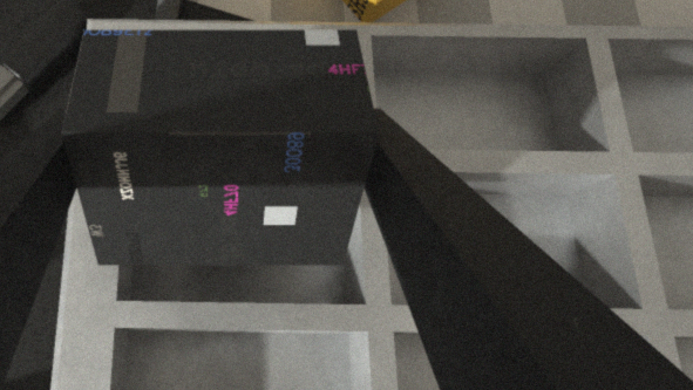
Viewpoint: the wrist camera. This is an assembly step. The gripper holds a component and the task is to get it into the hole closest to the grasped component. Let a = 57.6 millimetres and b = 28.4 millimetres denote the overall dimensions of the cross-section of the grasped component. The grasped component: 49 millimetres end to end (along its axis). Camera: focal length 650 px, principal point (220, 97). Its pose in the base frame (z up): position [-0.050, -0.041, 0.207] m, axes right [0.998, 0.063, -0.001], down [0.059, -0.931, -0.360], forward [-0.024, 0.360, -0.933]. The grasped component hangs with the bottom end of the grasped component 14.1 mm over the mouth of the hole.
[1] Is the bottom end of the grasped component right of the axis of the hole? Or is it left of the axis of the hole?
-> Left
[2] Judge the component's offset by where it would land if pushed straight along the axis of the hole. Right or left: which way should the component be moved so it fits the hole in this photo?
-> right
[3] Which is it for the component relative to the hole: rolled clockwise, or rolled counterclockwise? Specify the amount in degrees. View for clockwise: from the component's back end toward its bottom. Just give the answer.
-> Counterclockwise, 1°
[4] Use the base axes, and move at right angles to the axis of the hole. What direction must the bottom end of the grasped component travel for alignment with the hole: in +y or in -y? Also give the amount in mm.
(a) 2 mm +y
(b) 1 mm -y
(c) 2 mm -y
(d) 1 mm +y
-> c
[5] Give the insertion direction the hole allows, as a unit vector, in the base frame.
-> [0.00, 0.00, -1.00]
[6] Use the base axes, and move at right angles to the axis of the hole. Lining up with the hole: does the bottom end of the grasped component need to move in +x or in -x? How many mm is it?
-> +x, 6 mm
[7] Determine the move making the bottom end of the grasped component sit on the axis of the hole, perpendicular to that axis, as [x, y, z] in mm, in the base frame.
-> [5.7, -2.1, 0.0]
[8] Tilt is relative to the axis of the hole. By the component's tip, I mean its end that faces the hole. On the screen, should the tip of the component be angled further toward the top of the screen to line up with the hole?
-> Yes
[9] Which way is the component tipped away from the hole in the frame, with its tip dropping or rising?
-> dropping
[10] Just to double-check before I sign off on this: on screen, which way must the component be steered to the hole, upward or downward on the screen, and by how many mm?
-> Downward, 2 mm
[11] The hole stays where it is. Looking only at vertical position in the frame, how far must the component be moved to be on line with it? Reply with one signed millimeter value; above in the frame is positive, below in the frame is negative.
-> -2 mm
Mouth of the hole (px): (241, 233)
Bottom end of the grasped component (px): (220, 214)
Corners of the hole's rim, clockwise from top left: (125, 167), (357, 170), (366, 304), (116, 300)
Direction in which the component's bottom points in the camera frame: [0.00, 0.69, 0.73]
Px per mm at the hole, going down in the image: 3.7
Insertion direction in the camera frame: [0.00, 0.36, 0.93]
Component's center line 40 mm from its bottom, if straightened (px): (220, 174)
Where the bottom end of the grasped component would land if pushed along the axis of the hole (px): (220, 224)
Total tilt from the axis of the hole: 22°
